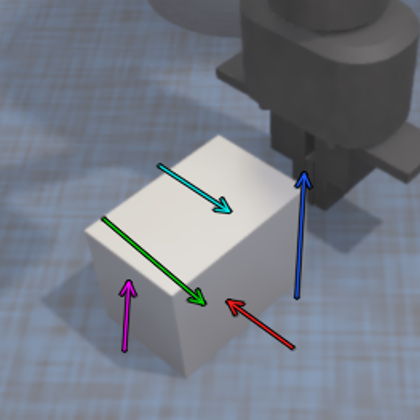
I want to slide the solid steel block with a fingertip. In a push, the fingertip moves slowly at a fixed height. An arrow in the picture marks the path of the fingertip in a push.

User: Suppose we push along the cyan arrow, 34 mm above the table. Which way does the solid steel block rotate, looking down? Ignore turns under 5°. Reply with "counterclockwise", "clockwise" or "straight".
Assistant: clockwise
